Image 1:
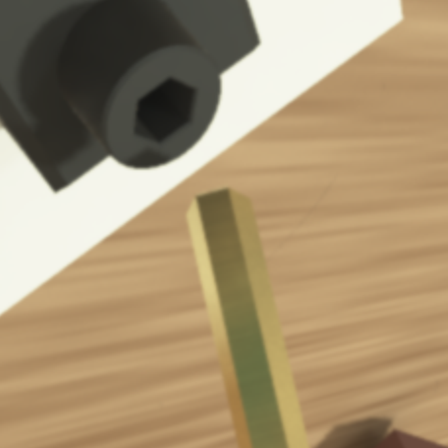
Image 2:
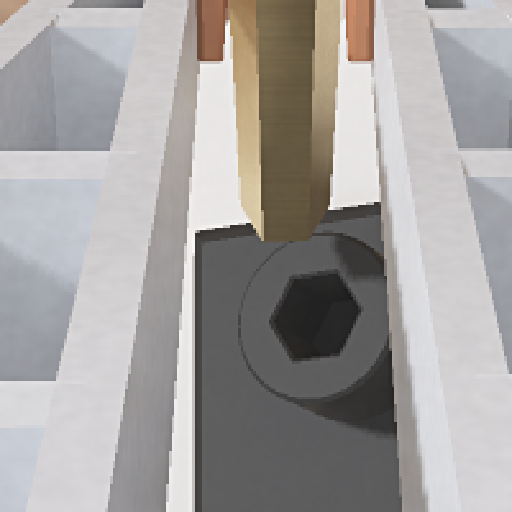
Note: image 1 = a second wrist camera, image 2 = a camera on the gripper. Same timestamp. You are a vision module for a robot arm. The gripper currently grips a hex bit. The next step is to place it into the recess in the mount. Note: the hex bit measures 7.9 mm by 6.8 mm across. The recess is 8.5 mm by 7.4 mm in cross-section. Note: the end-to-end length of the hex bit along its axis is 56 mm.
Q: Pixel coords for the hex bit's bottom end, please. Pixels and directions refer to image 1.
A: [217, 203]
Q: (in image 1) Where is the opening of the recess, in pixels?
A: [165, 112]
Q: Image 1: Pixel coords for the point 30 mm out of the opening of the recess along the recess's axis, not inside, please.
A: [321, 301]
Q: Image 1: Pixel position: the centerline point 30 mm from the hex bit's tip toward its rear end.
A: [272, 443]
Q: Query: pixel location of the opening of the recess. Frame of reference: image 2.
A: [315, 315]
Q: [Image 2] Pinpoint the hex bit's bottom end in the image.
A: [285, 207]
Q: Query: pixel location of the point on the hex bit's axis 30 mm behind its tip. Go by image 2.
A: [285, 45]
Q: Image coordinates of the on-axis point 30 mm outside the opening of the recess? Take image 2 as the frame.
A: [158, 227]
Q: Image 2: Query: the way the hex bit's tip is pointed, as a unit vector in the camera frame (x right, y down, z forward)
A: [-0.08, 0.48, 0.87]
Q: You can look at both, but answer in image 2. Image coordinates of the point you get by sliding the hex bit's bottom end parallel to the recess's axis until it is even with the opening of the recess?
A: [318, 229]
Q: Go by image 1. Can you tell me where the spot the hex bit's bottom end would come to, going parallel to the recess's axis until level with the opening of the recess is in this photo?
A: [182, 160]
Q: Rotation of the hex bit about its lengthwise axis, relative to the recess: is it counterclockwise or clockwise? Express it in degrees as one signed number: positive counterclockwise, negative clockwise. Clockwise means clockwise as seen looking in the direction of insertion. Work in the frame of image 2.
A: 0
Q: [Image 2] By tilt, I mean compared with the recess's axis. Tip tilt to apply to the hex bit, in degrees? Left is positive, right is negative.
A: -24°
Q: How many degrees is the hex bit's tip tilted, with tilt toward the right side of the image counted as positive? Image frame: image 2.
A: -24°
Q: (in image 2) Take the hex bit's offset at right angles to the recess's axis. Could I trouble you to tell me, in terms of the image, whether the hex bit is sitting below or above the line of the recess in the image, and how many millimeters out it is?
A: Above, 8 mm
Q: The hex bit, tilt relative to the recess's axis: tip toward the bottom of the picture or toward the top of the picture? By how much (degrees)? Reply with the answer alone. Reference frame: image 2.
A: Down, 6°
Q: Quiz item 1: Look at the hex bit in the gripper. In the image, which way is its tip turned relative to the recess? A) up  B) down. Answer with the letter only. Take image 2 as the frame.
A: B
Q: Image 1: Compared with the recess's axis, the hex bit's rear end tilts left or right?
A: Left
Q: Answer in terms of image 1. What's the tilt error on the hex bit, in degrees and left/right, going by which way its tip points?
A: 24° right
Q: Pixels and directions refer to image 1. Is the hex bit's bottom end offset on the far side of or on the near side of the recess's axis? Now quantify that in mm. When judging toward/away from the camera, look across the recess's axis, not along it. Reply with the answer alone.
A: Far side, 8 mm
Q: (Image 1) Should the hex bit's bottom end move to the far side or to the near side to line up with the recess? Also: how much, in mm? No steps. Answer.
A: Near side, 8 mm
